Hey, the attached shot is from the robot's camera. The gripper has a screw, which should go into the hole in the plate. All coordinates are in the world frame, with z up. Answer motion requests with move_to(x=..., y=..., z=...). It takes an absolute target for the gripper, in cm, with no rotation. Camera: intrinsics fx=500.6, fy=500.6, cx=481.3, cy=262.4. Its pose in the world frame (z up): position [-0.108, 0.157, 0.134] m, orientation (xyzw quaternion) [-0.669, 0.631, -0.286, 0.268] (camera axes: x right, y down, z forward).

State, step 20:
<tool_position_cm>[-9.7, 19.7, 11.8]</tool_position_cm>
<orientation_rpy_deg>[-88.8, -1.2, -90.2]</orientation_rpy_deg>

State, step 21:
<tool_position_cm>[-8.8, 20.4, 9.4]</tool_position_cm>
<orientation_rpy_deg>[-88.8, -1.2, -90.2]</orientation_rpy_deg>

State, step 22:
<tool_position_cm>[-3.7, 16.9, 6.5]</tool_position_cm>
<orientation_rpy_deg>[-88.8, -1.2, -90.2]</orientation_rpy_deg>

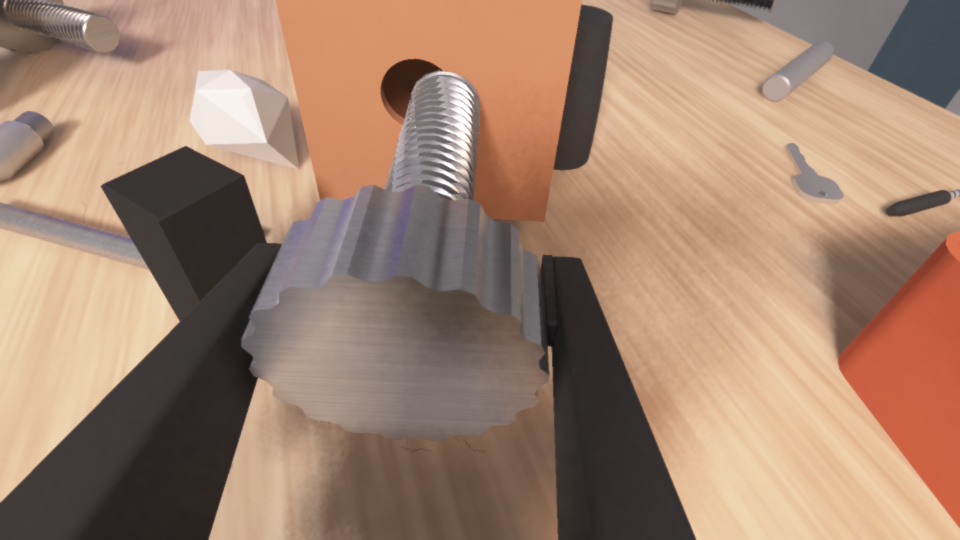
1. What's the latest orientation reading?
[-88.8, -1.2, -90.2]

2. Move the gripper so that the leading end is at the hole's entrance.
move_to(x=-3.6, y=17.7, z=6.6)

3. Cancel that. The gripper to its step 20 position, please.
move_to(x=-9.7, y=19.7, z=11.8)

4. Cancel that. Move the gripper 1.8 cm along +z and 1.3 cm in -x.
move_to(x=-5.0, y=16.9, z=8.3)
